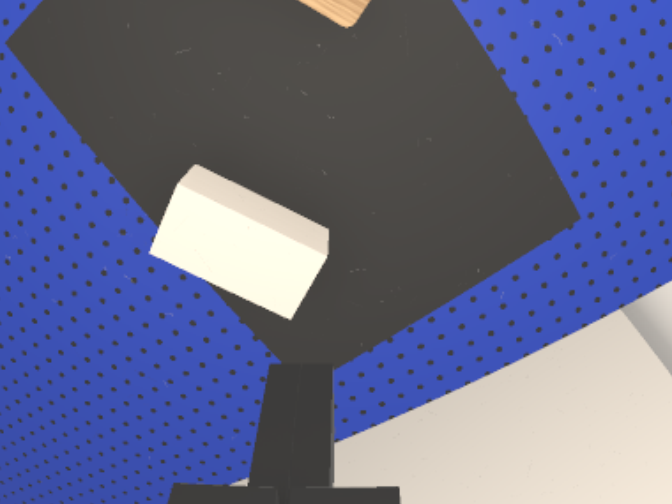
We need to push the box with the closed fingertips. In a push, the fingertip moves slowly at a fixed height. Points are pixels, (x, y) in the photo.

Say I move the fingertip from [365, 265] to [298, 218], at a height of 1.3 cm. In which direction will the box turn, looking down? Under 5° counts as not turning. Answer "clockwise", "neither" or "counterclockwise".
counterclockwise
